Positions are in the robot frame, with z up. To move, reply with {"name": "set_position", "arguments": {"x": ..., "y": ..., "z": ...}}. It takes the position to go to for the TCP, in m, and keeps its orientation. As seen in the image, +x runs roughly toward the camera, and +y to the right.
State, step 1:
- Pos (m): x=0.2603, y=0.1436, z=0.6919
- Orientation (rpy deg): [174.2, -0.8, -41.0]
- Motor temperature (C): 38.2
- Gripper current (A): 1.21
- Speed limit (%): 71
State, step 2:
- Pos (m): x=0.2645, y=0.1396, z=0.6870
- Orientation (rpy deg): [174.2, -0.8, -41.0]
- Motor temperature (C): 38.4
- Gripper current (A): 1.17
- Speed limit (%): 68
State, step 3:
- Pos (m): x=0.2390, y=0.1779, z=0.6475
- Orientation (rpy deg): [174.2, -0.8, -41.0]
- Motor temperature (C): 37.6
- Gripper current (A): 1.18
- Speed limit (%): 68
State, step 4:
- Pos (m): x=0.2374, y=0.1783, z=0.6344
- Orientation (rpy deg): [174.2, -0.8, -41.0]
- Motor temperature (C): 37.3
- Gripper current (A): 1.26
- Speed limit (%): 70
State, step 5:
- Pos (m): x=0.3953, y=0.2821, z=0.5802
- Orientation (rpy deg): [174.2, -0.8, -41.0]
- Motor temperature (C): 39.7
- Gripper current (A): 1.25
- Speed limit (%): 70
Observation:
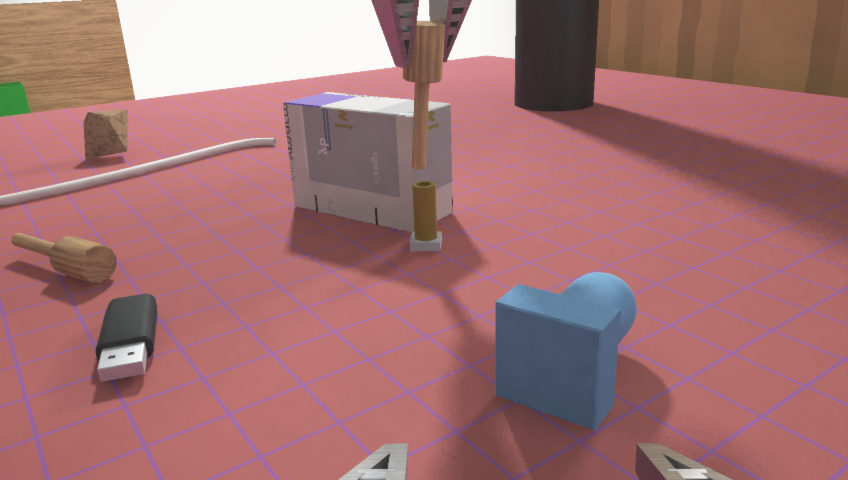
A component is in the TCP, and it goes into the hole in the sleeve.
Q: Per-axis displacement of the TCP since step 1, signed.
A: x=0.1350, y=0.1385, z=-0.1117
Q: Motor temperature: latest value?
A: 39.7 C
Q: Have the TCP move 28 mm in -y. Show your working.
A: Now at x=0.3953, y=0.2821, z=0.5802
Move by x=0.0000, y=-0.0280, z=0.0000
x: 0.3953 + 0.0000 = 0.3953
y: 0.2821 - 0.0280 = 0.2541
z: 0.5802 + 0.0000 = 0.5802
=> {"name": "set_position", "arguments": {"x": 0.3953, "y": 0.2541, "z": 0.5802}}
